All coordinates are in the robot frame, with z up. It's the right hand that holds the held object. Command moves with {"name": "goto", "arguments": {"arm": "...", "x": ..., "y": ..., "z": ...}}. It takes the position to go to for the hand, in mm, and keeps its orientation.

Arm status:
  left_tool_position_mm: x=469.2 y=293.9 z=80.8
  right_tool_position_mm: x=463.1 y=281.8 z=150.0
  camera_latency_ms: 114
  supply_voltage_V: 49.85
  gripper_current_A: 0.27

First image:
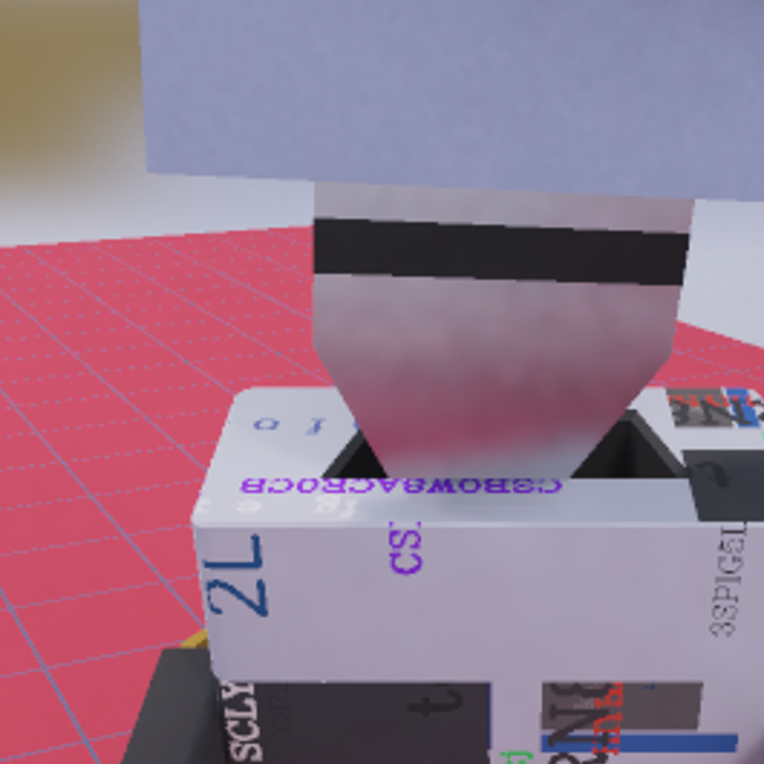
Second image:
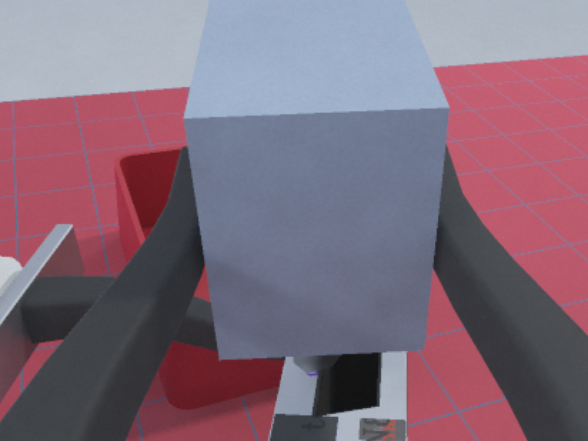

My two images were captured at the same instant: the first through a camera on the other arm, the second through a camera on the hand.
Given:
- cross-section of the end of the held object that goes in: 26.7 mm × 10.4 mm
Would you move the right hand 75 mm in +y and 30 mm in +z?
{"name": "goto", "arguments": {"arm": "right", "x": 463.1, "y": 356.8, "z": 180.0}}
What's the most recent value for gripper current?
0.27 A
